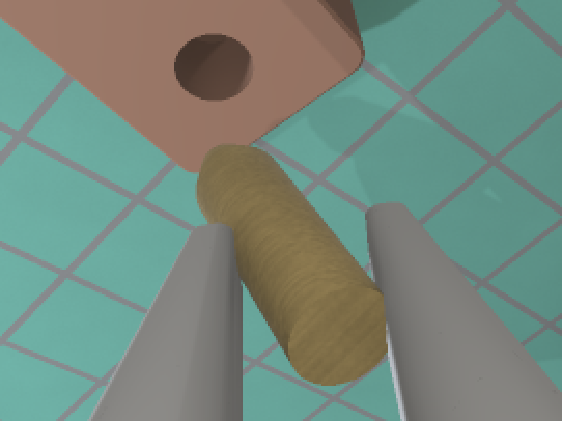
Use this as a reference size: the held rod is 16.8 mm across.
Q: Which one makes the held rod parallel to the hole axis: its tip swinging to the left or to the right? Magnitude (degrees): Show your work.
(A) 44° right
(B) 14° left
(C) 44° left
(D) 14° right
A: Tip at (224, 166)
50 mm back along its center line: (314, 295)
If it were straight, that would be at (237, 363)
The difference has a component of 79.2 px to the right
At about 6.44 px/mm, that's 79.2 / 6.44 = 12.3 mm
Its tail end leans asin(12.3 / 50) = 14° that way, so its tip points to the left
Answer: D

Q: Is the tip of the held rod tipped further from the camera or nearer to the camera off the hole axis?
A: further

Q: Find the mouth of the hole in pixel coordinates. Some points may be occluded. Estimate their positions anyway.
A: (214, 68)

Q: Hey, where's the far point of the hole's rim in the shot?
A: (216, 100)

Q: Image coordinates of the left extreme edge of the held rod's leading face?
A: (201, 169)

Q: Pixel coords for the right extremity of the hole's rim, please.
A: (253, 67)

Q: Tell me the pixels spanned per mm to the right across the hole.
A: 4.6

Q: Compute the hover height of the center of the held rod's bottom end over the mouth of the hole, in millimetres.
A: 33.6

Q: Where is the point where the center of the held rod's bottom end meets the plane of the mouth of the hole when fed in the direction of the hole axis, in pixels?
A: (218, 71)

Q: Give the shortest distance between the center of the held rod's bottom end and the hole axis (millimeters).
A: 1.2
